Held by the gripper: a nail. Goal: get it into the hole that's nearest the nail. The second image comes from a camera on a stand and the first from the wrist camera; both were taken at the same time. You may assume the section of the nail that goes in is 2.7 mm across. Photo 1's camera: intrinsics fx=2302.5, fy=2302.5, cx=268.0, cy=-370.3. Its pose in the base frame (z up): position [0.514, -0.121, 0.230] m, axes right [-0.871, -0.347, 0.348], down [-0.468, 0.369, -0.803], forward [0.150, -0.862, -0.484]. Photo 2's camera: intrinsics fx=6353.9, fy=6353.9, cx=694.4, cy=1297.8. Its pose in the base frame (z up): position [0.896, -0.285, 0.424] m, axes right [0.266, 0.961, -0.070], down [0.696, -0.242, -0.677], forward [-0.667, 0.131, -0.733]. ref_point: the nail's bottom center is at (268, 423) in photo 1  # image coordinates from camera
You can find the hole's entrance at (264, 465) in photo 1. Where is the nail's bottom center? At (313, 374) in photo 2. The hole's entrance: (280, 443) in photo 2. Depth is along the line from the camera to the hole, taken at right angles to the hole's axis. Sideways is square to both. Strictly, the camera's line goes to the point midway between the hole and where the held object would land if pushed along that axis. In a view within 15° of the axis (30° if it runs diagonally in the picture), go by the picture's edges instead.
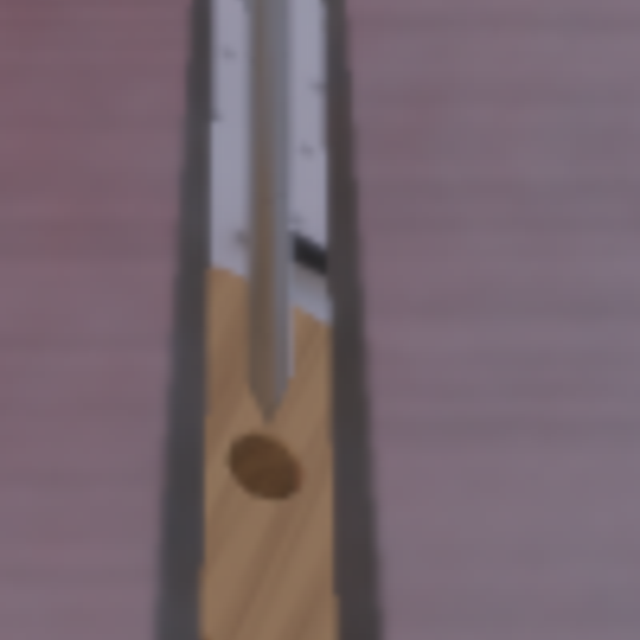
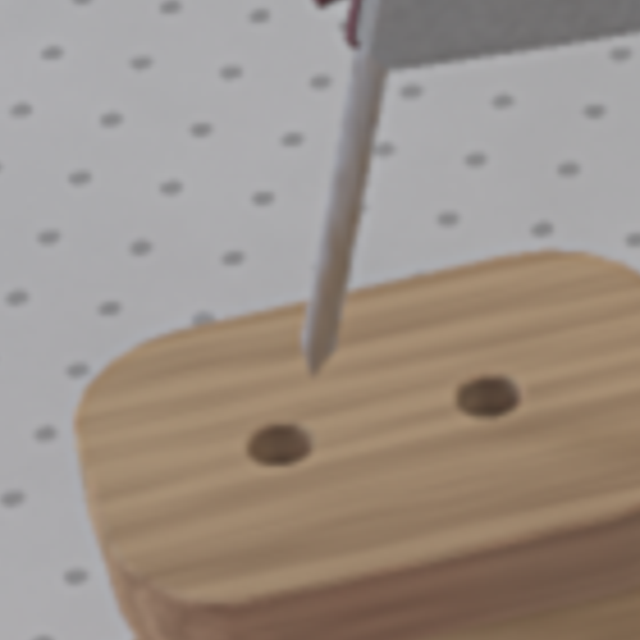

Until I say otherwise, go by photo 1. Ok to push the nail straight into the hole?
Not yet. Swing the nail's upper end 18 degrees right and 9 degrees away from the camera, pivoting on its bottom. Move the nail 1.1 mm right and 3.2 mm away from the camera. Then push it straight in.
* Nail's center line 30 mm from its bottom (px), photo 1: (268, 85)
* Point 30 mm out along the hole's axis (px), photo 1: (433, 161)
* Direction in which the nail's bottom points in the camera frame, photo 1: [0.00, 0.85, 0.53]
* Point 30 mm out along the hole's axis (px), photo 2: (232, 130)
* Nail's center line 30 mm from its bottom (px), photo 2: (357, 137)
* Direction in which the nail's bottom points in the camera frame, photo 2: [-0.16, 0.45, 0.88]
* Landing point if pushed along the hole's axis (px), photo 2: (323, 443)
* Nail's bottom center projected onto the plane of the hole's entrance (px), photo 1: (233, 487)
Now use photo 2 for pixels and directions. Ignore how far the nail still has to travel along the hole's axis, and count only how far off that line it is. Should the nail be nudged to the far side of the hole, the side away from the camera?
Yes
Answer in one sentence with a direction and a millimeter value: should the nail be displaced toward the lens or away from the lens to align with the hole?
It should be displaced 0.8 mm away from the lens.
